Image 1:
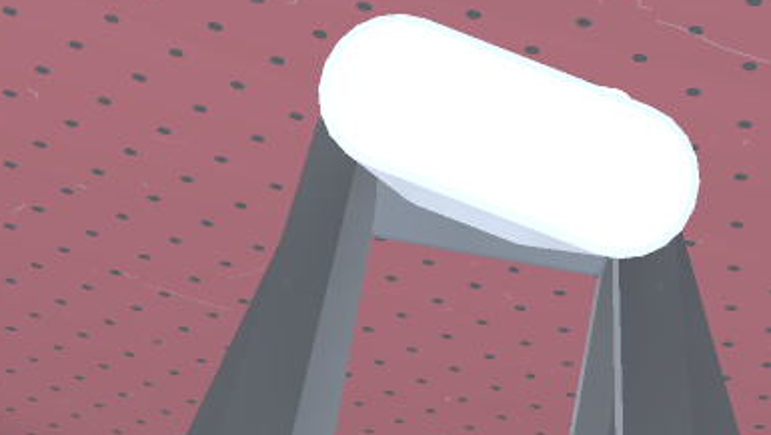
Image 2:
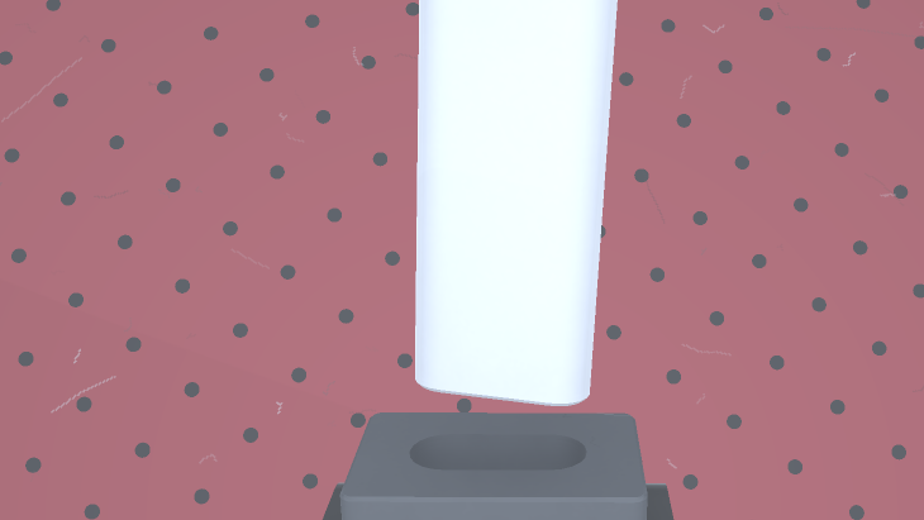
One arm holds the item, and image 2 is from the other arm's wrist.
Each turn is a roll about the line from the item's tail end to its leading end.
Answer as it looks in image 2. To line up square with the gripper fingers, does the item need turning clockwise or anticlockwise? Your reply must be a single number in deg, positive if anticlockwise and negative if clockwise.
+20
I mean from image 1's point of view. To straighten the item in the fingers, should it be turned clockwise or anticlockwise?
Anticlockwise
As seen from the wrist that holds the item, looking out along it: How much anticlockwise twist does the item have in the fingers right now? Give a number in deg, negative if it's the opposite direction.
-20
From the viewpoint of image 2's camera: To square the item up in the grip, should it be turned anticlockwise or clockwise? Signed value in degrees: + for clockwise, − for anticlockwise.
-20
